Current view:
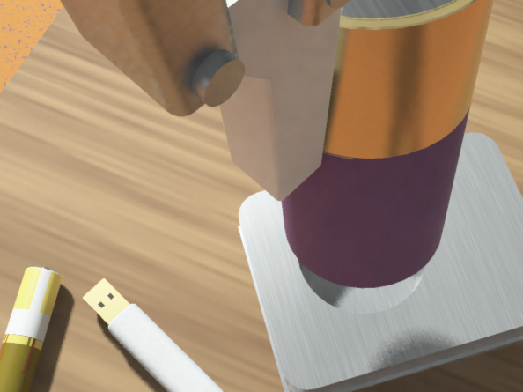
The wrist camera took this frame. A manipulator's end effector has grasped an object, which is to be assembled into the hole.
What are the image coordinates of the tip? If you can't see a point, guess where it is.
(362, 221)

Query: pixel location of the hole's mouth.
(361, 249)

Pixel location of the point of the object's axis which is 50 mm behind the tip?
(371, 20)

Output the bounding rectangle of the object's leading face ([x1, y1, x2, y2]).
[285, 163, 442, 288]

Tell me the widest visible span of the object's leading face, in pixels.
157 px

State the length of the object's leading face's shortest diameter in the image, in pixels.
125 px

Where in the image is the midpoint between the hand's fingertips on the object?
(368, 79)

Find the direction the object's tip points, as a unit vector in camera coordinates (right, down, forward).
[0.08, 0.61, 0.79]

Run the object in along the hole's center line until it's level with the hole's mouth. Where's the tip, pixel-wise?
(352, 274)

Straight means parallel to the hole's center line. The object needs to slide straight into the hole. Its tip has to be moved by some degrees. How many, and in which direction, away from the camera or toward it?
15 degrees, away from the camera.

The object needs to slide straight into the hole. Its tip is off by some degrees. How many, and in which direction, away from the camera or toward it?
15 degrees, toward the camera.

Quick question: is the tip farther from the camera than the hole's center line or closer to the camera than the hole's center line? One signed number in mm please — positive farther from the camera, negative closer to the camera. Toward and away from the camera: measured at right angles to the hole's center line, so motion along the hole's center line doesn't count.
-7.4

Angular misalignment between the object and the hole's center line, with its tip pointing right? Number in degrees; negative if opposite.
5

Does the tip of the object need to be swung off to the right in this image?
No.
